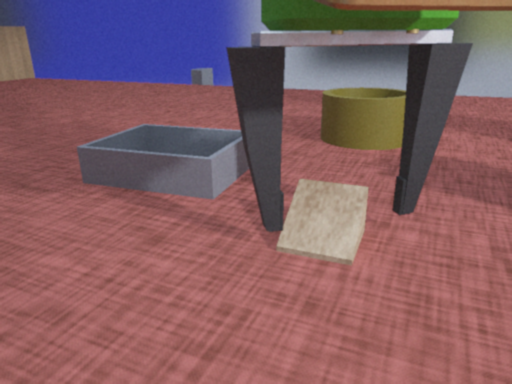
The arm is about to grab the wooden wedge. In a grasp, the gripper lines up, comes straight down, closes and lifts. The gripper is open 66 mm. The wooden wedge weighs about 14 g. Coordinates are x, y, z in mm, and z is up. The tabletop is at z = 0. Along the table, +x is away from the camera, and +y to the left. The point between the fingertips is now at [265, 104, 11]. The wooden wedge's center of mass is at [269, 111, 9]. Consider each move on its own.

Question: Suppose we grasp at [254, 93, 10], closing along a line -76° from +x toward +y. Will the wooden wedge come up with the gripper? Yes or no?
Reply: No

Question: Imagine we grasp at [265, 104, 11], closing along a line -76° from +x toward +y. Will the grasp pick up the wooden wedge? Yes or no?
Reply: No

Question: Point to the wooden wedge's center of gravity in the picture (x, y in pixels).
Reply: [325, 220]

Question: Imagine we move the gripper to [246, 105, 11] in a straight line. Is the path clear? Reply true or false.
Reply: true
